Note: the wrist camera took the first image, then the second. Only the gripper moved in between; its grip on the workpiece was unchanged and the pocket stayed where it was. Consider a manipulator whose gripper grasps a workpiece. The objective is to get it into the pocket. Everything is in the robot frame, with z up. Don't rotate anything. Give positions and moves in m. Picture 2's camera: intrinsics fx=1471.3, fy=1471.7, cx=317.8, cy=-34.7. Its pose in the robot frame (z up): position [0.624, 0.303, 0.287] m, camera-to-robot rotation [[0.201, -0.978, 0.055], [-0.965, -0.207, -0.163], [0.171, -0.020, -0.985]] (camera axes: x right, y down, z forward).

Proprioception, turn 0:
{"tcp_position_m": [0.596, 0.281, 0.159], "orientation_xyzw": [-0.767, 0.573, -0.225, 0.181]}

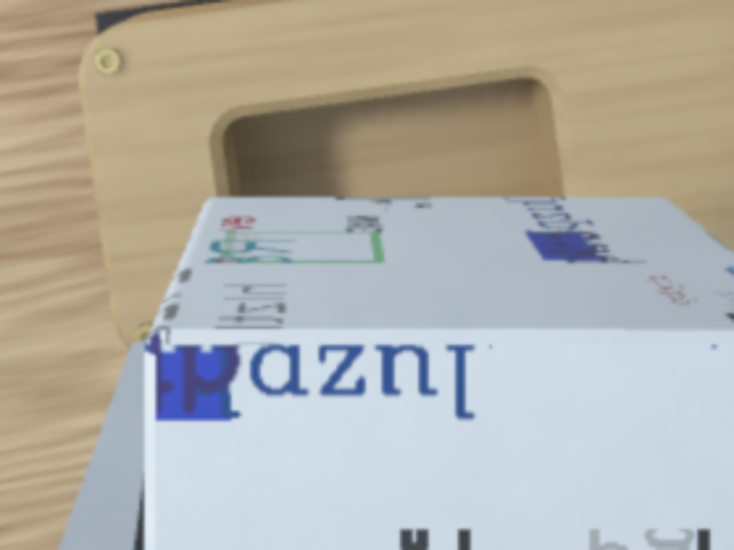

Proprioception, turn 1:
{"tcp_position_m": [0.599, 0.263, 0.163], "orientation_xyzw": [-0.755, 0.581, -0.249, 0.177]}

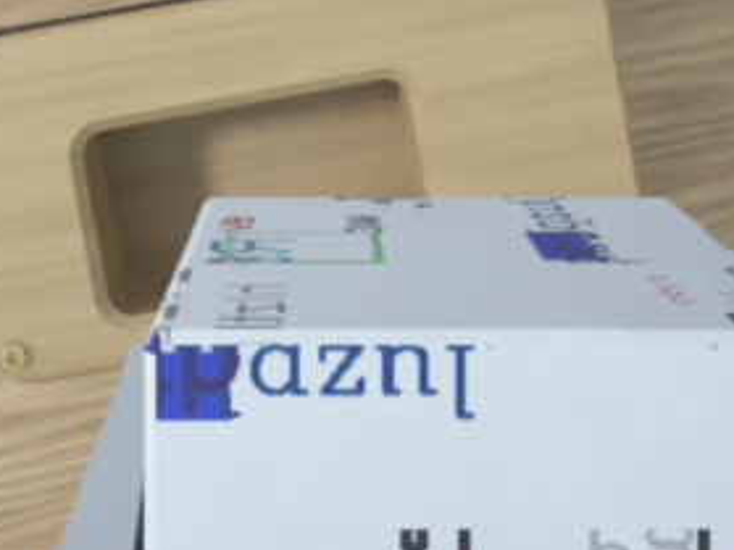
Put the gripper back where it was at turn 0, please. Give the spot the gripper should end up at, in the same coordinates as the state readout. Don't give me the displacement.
[0.596, 0.281, 0.159]
